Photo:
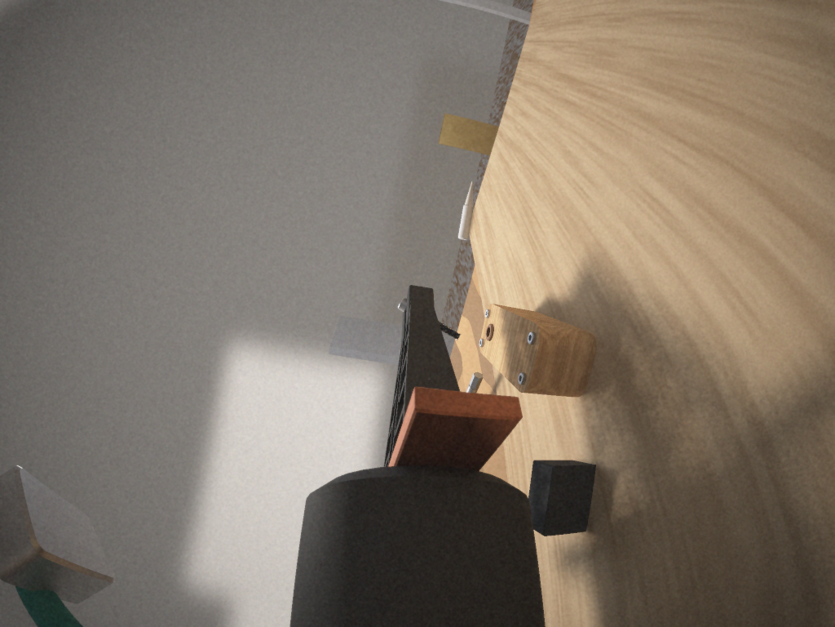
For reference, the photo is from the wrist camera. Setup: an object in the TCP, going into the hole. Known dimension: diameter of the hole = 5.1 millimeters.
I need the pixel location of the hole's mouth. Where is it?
[488, 332]
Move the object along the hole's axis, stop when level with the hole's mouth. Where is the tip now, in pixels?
[490, 341]
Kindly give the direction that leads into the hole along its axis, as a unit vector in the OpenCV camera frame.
[0.98, 0.16, 0.12]
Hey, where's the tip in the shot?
[459, 337]
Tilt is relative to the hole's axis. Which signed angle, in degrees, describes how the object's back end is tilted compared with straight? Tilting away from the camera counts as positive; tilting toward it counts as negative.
+15°
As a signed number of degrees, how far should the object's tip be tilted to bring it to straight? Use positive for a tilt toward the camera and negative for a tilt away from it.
-15°
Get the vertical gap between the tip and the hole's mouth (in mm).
15.5 mm
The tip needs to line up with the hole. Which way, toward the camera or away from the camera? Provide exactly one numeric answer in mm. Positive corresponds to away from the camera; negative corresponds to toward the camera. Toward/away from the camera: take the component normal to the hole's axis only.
5.6
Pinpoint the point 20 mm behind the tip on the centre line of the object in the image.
[422, 315]
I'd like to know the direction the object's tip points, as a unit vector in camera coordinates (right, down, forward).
[0.85, 0.50, -0.15]
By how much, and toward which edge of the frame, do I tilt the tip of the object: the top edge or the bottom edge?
22° toward the top edge
